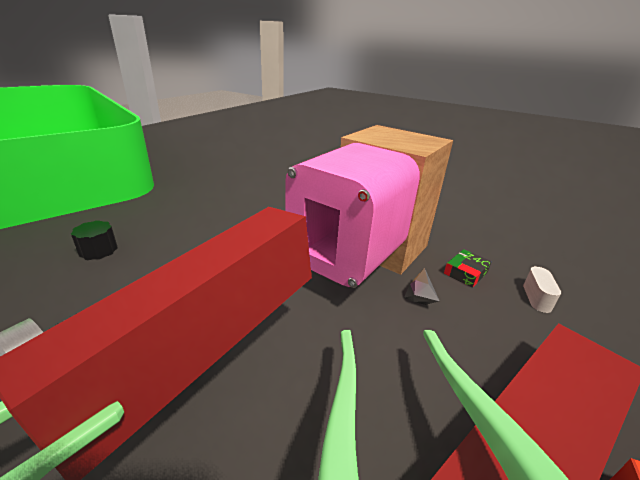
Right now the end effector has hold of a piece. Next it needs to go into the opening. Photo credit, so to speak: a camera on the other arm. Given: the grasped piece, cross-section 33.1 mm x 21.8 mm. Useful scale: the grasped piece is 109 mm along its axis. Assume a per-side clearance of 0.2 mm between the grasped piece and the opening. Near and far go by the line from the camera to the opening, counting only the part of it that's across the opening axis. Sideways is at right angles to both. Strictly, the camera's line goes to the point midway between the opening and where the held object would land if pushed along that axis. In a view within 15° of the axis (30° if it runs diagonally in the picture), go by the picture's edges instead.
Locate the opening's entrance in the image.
[320, 232]
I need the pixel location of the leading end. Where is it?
[291, 242]
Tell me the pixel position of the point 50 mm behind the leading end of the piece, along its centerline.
[207, 301]
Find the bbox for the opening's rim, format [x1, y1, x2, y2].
[302, 197, 340, 266]
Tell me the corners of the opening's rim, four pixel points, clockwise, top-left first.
[304, 197], [340, 210], [335, 266], [302, 251]
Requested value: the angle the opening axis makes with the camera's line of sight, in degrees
45°
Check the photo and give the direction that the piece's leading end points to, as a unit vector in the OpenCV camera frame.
[0.58, -0.44, 0.68]
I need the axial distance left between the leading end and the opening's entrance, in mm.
22.6 mm
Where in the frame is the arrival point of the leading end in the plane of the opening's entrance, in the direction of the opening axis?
[319, 224]
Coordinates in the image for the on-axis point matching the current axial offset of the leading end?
[292, 250]
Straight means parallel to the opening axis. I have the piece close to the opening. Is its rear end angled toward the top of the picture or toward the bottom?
Bottom
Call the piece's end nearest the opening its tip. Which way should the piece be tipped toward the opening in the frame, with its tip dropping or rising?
dropping
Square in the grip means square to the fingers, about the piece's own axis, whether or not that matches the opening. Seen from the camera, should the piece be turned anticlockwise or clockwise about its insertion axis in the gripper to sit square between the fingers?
Anticlockwise
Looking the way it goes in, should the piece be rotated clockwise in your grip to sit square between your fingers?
No
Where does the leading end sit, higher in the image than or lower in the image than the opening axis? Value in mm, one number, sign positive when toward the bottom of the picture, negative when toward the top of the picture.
-3.6
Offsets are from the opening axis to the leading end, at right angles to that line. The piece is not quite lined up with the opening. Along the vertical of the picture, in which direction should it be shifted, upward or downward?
Downward
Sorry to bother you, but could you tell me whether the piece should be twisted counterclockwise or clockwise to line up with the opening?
Clockwise
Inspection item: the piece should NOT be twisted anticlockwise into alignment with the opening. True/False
True
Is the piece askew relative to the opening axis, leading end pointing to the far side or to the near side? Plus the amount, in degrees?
Near side, 1°
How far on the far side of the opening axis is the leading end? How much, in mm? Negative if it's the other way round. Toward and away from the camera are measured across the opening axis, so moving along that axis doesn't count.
-2.6
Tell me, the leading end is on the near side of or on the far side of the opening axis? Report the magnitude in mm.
Near side, 2.6 mm
